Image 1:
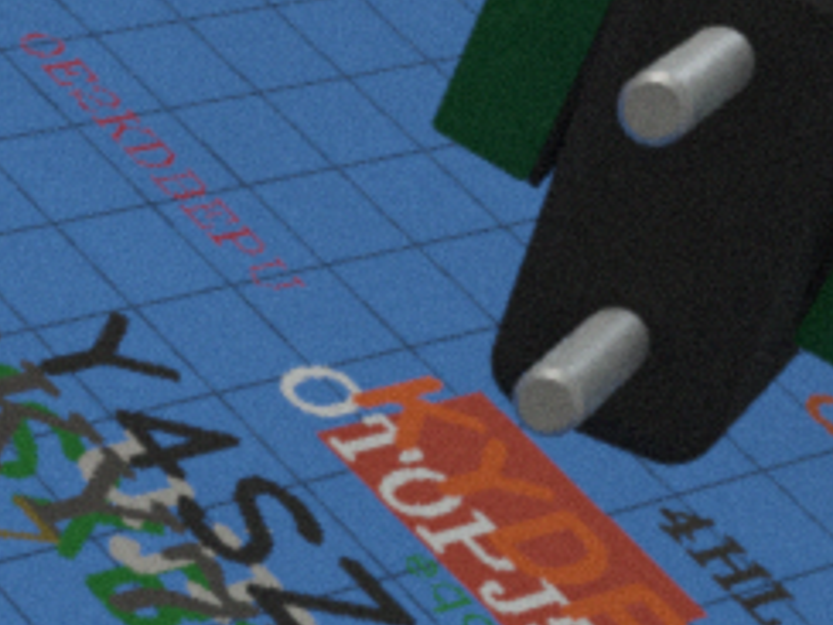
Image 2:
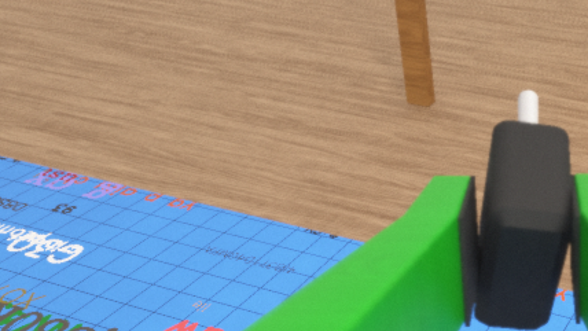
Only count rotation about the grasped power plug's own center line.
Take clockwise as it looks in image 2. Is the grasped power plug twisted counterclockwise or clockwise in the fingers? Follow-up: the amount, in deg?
10 degrees clockwise

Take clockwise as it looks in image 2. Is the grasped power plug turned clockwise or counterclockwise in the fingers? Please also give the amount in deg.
10 degrees clockwise
